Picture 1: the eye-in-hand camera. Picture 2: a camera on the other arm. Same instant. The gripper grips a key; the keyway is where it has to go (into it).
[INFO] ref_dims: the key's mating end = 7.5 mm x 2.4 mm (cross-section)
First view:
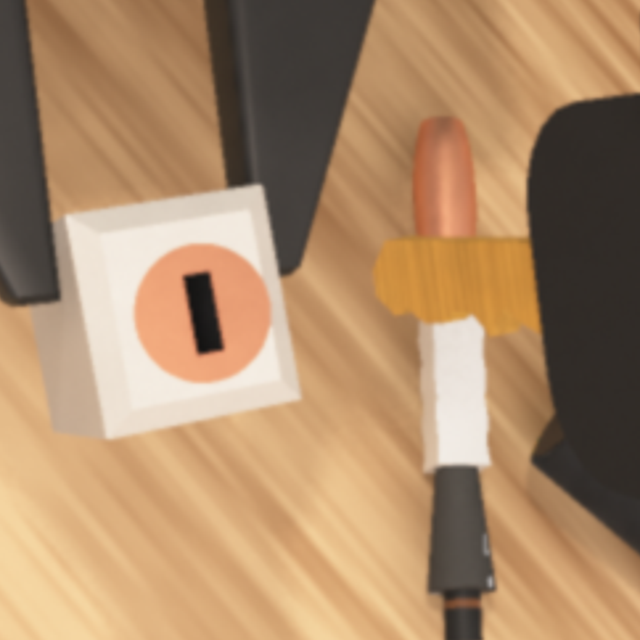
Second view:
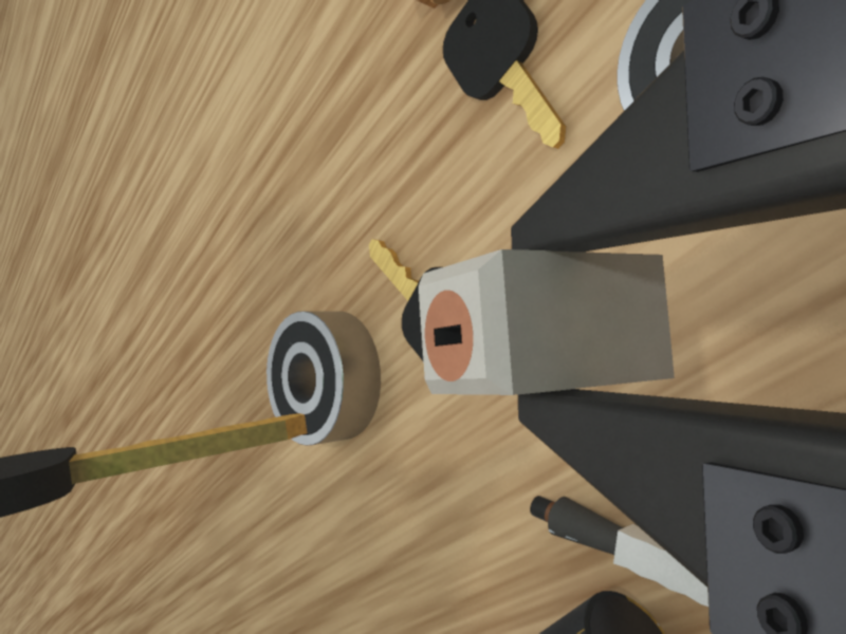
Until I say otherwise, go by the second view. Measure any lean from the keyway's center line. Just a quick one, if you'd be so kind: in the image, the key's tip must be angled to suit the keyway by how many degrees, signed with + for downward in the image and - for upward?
+5°
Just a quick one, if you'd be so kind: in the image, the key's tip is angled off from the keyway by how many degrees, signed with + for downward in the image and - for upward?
-5°
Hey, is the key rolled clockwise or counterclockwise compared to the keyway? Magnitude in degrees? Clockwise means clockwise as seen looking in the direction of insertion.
0 deg
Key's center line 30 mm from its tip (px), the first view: (584, 294)
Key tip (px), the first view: (387, 281)
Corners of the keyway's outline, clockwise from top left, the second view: (433, 328), (461, 324), (462, 343), (434, 346)
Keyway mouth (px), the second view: (447, 335)
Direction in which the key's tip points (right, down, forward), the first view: [-0.47, -0.04, 0.88]
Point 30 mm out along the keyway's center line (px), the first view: (298, 296)
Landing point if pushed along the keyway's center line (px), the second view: (452, 407)
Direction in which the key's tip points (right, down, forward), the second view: [0.91, -0.13, 0.40]
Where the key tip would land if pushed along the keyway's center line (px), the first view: (306, 295)
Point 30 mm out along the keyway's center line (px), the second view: (242, 345)
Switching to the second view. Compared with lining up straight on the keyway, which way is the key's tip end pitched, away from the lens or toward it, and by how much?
Toward the lens, 6°
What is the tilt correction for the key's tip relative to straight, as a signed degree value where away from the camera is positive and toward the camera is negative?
+6°
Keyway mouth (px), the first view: (203, 313)
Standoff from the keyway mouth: 22.6 mm
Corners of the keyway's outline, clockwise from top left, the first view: (181, 275), (210, 270), (224, 350), (196, 355)
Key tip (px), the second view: (303, 423)
